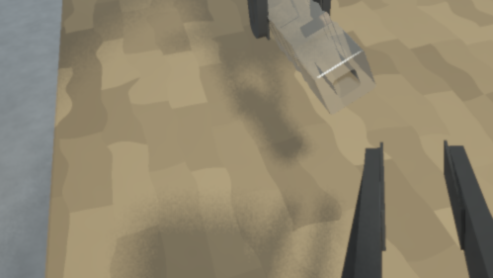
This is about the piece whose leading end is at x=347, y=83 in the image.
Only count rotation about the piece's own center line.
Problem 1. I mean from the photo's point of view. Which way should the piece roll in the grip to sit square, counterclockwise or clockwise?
Clockwise

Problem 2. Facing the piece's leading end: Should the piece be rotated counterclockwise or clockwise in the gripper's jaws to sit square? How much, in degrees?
20 deg clockwise

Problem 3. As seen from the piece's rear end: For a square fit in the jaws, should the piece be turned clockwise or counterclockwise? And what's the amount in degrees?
20 deg counterclockwise
